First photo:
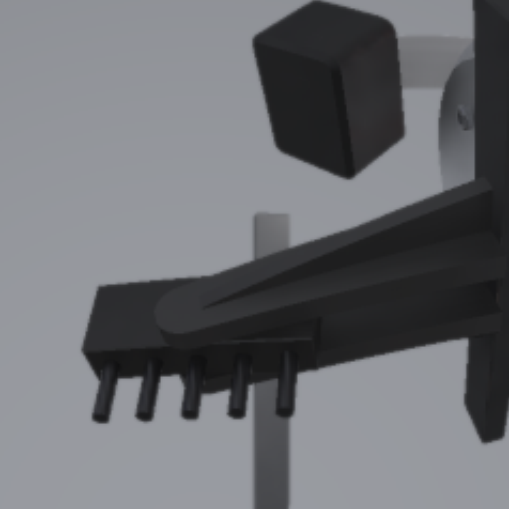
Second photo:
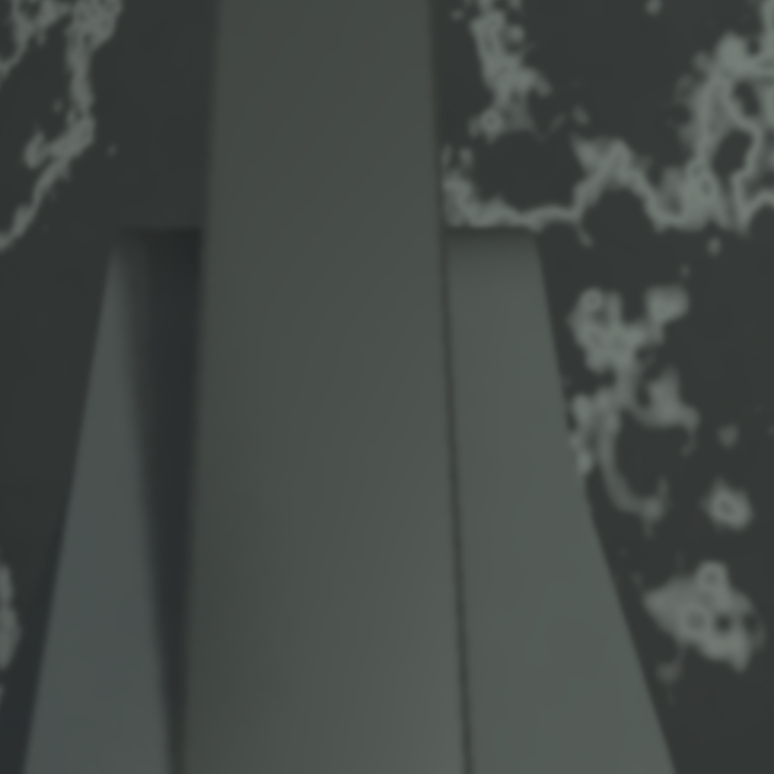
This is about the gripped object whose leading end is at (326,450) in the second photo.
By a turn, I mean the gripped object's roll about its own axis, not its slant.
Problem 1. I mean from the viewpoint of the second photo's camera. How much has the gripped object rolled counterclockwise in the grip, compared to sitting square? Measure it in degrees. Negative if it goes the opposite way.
0
